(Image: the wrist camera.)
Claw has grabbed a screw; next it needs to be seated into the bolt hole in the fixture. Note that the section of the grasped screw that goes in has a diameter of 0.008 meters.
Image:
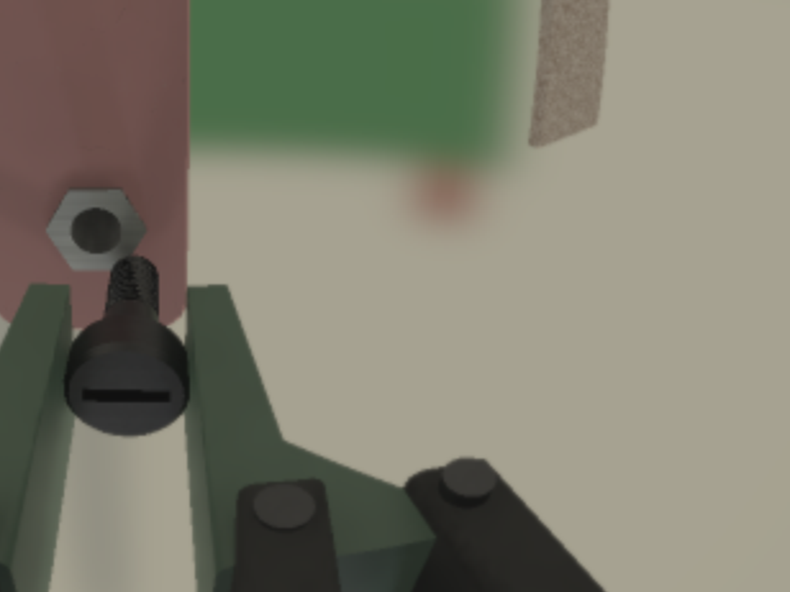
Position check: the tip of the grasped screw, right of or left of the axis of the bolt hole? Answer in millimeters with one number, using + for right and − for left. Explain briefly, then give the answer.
Leading end at (134, 275), bolt hole at (96, 231)
Gap along the axis ≈ 2.1 mm
Pushed straight in, it lands at (134, 269)
Its miss has a component of 39.6 px right
Scale that way ≈ 6.19 px/mm
Offset = 39.6 / 6.19 = 6.4 mm
Answer: 6.4
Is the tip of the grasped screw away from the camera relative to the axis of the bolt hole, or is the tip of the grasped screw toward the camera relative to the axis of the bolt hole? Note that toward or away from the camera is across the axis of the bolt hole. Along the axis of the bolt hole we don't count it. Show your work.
Leading end at (134, 275), bolt hole at (96, 231)
Gap along the axis ≈ 2.1 mm
Pushed straight in, it lands at (134, 269)
Its miss has a component of 36.3 px away from the camera
Scale that way ≈ 5.47 px/mm
Offset = 36.3 / 5.47 = 6.6 mm
Answer: Away
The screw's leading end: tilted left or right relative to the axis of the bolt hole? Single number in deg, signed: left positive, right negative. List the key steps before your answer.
Leading end at (134, 275)
30 mm back along its center line: (126, 391)
If it were straight, that would be at (137, 391)
The difference has a component of 10.6 px left
At about 8.45 px/mm, that's 10.6 / 8.45 = 1.3 mm
Its back end leans asin(1.3 / 30) = 2° that way, so its leading end points right
Answer: -2
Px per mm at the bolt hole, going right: 6.3
